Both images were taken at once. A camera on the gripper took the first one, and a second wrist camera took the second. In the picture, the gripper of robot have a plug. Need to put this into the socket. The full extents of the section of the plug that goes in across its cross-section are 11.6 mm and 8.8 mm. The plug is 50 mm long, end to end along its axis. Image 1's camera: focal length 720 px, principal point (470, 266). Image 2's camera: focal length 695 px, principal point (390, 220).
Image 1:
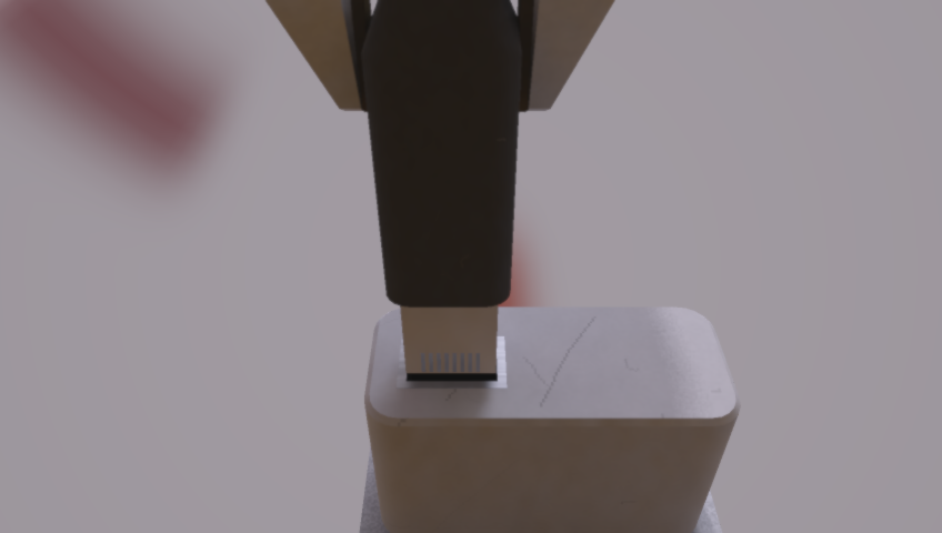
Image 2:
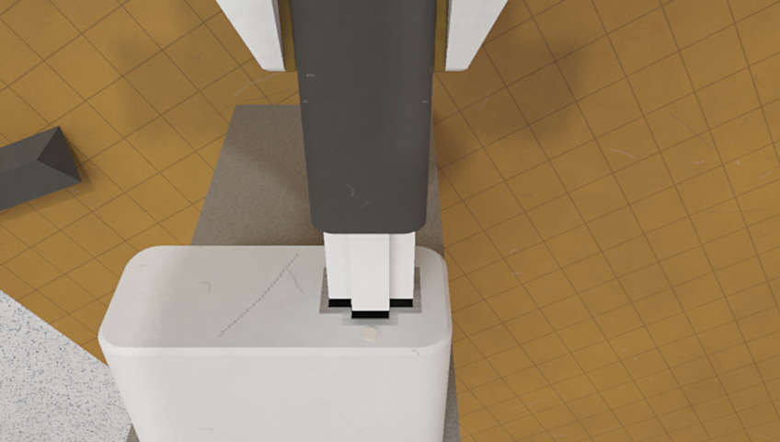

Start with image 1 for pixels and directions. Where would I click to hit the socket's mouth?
(452, 361)
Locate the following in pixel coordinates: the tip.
(451, 355)
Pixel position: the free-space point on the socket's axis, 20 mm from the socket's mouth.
(449, 244)
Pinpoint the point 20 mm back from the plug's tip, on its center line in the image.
(448, 235)
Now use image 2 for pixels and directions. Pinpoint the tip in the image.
(371, 282)
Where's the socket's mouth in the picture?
(371, 289)
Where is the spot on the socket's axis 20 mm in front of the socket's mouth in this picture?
(368, 177)
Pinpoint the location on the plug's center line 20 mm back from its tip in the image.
(368, 168)
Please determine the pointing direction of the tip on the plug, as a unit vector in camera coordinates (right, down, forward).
[0.00, 0.76, 0.65]
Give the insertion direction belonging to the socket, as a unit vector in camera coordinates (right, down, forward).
[0.00, 0.76, 0.65]
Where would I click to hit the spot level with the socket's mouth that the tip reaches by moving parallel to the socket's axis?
(371, 289)
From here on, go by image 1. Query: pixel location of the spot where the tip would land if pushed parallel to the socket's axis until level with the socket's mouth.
(451, 362)
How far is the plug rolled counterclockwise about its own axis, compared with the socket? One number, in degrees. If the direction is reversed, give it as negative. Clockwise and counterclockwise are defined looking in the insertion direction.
0
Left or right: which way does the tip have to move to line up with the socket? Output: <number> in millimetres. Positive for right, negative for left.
0.1
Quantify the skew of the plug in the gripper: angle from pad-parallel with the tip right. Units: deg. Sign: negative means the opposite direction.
0
